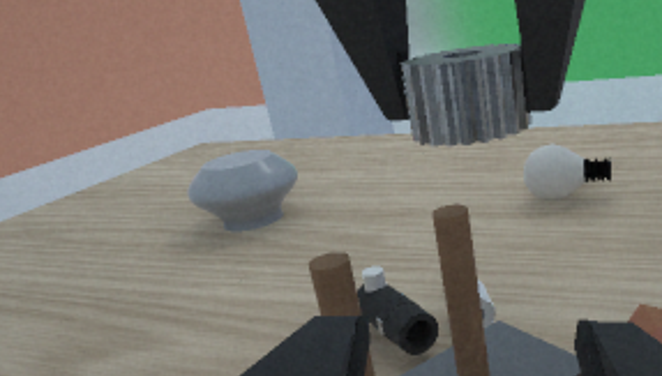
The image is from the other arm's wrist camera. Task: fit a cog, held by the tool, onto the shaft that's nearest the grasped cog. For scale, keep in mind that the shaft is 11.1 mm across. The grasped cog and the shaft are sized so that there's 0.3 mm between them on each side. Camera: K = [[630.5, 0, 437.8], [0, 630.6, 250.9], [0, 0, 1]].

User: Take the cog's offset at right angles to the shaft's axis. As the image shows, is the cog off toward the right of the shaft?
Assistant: Yes
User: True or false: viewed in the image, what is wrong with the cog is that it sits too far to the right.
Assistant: True
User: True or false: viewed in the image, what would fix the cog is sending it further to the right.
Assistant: False
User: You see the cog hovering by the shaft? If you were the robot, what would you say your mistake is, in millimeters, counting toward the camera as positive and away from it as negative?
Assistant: -3.8 mm
